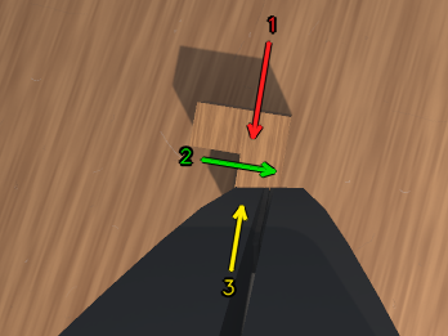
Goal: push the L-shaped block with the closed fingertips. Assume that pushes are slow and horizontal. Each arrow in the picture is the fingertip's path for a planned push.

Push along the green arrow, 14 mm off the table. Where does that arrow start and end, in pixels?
From [203, 159] to [273, 171]

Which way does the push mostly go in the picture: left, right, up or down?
right

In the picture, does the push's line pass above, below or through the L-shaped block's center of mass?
Below it

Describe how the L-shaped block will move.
It slides, and turns counterclockwise by about 20° (seen from above).
